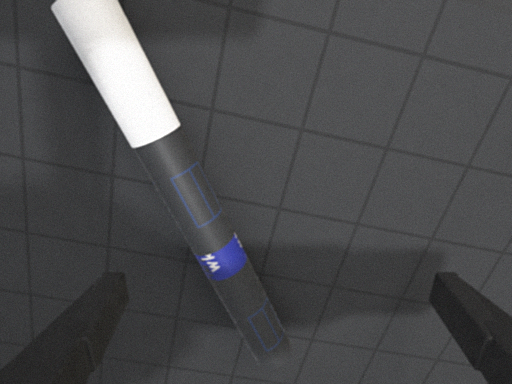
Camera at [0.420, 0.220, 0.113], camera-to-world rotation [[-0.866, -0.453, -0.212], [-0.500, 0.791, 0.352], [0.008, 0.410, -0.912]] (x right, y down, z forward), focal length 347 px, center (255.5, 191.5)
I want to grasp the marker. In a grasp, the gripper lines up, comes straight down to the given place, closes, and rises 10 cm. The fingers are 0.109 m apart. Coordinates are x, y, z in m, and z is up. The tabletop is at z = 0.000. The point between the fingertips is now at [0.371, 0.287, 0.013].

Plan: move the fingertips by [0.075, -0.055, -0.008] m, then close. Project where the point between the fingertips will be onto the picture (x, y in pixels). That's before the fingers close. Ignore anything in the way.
[152, 23]

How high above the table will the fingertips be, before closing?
0.006 m

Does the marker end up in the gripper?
Yes.
